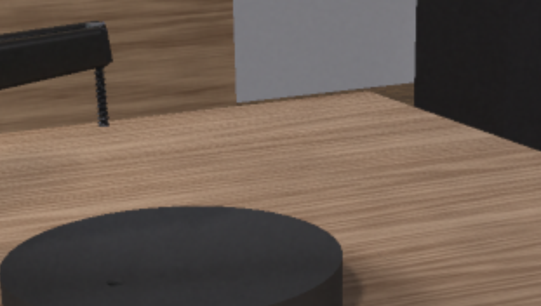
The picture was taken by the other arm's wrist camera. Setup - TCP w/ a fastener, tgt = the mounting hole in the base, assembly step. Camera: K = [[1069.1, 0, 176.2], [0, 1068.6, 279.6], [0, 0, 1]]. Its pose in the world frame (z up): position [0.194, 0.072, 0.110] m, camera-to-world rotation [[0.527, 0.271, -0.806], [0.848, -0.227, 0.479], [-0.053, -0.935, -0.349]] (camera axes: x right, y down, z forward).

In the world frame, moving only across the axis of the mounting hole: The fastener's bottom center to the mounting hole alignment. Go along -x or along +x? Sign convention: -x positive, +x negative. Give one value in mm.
-0.3
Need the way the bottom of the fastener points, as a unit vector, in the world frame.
[0.11, -0.05, -0.99]
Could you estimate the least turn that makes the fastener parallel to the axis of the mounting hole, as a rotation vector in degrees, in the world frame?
[3, 6, 0]
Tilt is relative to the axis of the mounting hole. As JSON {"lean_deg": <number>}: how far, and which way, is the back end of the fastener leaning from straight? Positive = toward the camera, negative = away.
{"lean_deg": -7}
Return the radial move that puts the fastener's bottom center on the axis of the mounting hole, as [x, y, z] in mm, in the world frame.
[0.3, -0.4, 0.0]
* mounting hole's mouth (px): (115, 282)
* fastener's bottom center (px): (103, 126)
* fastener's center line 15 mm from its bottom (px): (98, 62)
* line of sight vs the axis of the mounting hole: 70°
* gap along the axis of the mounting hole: 39.6 mm
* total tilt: 7°
